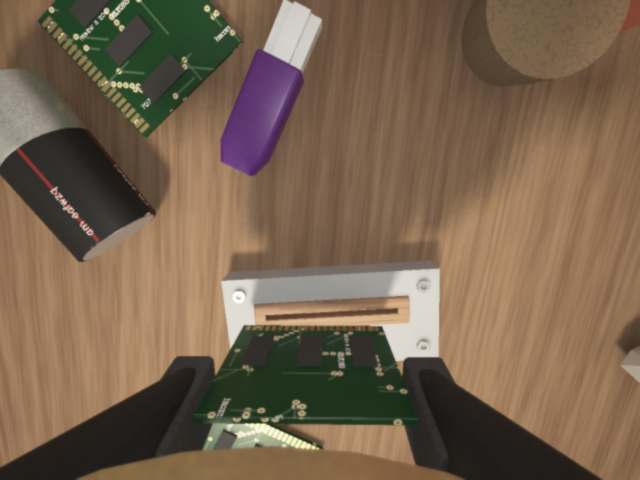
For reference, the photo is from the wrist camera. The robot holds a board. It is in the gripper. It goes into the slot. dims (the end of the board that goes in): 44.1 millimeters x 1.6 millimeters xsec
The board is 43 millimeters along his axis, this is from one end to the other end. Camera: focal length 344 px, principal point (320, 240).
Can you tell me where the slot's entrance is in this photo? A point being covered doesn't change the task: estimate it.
(331, 314)
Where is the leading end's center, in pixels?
(312, 327)
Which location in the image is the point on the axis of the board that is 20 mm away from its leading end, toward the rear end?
(310, 359)
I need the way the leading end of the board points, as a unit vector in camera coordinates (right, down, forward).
[0.01, -0.17, 0.98]
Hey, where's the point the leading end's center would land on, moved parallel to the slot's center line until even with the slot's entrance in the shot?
(313, 319)
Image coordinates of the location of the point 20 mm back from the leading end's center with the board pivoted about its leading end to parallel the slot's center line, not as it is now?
(310, 363)
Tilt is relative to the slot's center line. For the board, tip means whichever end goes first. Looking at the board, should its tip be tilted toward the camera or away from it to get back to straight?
toward
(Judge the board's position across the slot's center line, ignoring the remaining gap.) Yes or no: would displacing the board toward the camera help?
Yes
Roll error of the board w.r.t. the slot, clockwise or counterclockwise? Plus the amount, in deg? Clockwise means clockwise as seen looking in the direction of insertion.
4 degrees clockwise
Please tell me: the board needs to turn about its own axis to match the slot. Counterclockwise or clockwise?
counterclockwise
